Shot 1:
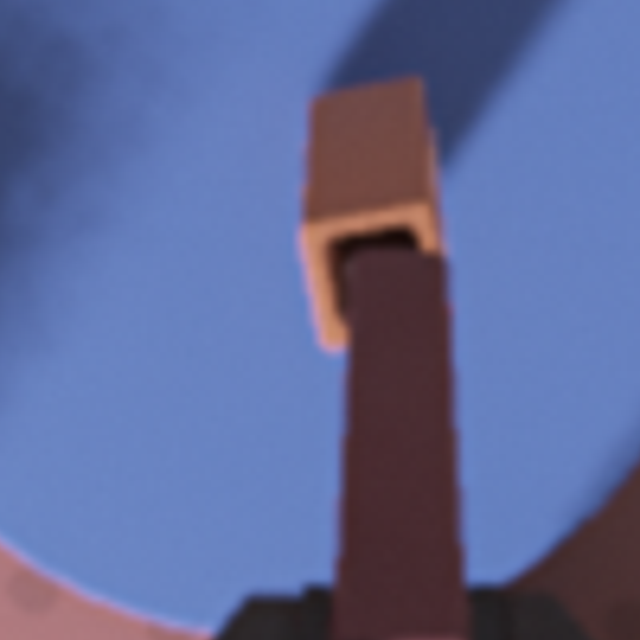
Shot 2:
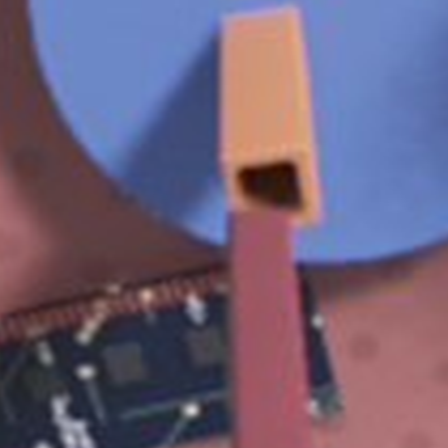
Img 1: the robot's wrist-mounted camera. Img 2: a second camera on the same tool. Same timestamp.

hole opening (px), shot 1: (377, 275)
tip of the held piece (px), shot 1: (399, 298)
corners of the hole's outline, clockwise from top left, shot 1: (319, 236), (417, 219), (434, 314), (337, 331)
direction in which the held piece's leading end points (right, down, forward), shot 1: [0.00, -0.43, 0.90]
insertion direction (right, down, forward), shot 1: [-0.01, -0.40, 0.91]
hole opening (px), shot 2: (269, 191)
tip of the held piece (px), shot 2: (257, 237)
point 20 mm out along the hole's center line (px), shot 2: (273, 266)
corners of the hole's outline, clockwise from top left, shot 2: (232, 167), (296, 157), (306, 214), (243, 224)
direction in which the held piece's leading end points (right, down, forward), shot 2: [-0.01, -0.50, 0.86]
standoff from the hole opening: 11 mm
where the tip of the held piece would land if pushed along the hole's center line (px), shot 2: (256, 198)
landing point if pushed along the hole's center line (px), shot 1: (398, 262)
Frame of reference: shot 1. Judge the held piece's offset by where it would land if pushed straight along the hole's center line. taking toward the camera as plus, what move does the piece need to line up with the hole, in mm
-1 mm
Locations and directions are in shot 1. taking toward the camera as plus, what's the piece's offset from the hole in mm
+1 mm
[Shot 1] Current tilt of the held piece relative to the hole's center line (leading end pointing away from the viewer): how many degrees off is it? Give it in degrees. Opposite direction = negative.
-2
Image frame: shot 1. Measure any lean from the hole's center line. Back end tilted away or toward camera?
away
